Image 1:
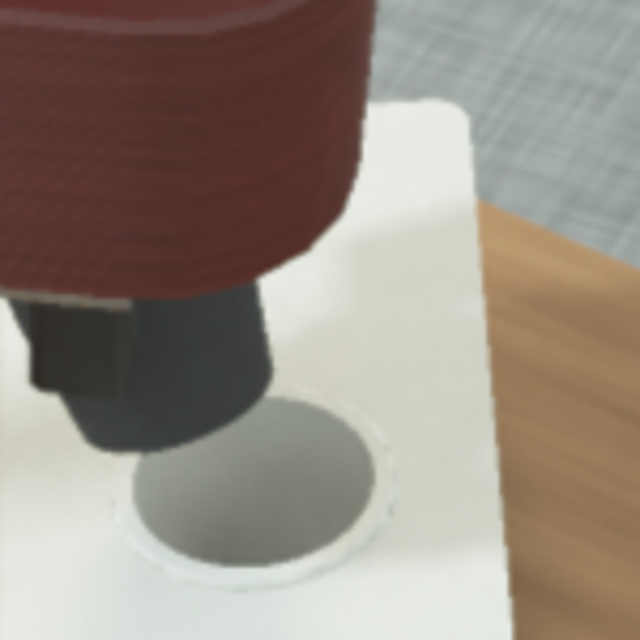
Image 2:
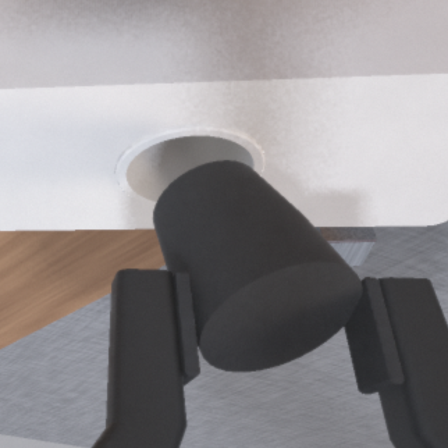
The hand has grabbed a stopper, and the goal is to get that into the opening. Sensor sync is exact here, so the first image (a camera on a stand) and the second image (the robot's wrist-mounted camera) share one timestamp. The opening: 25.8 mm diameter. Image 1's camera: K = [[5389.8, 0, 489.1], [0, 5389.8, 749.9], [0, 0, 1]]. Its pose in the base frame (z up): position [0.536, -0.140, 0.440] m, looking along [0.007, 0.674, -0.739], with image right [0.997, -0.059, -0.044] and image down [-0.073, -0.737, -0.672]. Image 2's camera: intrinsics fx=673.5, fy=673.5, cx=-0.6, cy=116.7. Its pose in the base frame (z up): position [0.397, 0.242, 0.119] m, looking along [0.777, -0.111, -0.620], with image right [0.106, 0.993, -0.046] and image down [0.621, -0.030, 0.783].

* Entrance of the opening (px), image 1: (253, 480)
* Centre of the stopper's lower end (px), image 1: (176, 398)
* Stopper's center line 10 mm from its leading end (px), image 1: (146, 316)
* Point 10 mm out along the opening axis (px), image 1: (246, 412)
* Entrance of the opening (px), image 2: (188, 172)
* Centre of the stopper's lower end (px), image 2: (206, 203)
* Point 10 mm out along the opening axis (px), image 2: (195, 214)
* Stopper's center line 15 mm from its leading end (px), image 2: (245, 264)
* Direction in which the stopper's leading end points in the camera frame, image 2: [-0.19, -0.59, 0.79]
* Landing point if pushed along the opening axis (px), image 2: (198, 152)
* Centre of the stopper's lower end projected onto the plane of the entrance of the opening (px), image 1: (186, 478)
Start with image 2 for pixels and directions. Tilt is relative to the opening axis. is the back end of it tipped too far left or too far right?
right
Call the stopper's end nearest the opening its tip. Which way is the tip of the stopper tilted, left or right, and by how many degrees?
Left, 18 degrees
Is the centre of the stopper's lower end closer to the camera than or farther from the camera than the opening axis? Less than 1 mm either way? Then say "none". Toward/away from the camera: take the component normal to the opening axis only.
Closer
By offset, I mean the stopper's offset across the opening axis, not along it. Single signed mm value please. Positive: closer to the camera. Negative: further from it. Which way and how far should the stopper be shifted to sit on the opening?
-7
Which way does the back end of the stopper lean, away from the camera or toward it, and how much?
Toward the camera, 10 degrees.
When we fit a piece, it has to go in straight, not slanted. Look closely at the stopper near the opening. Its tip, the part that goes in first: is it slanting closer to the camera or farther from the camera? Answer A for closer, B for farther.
B
